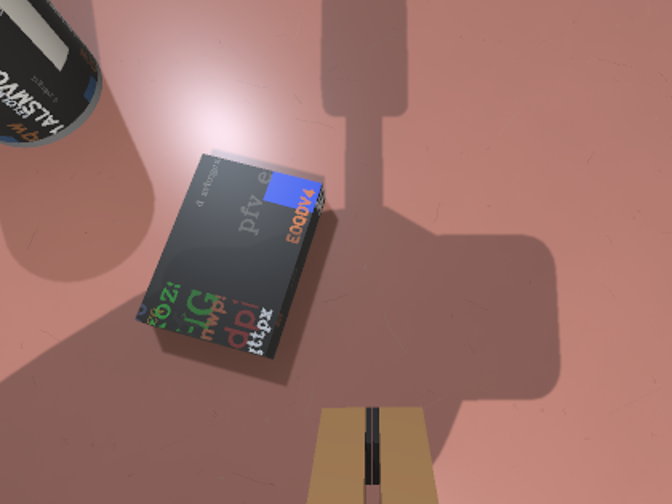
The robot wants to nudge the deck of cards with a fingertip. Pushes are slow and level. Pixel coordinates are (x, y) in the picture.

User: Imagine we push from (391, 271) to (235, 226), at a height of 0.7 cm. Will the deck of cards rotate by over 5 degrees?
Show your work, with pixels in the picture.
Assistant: In the picture, it goes mostly left.
The center of mass is at (237, 254).
The push's line passes above the center of mass.
Pushing left, above the center of mass, turns it counterclockwise.
Answer: Yes
